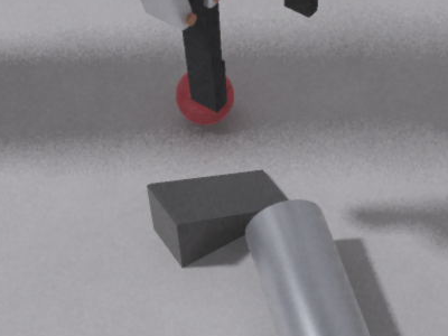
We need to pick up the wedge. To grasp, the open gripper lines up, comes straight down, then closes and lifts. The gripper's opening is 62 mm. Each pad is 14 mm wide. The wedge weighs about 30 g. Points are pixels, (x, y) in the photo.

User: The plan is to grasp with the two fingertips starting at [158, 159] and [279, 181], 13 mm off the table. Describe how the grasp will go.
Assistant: It slips out of the fingers as they lift.
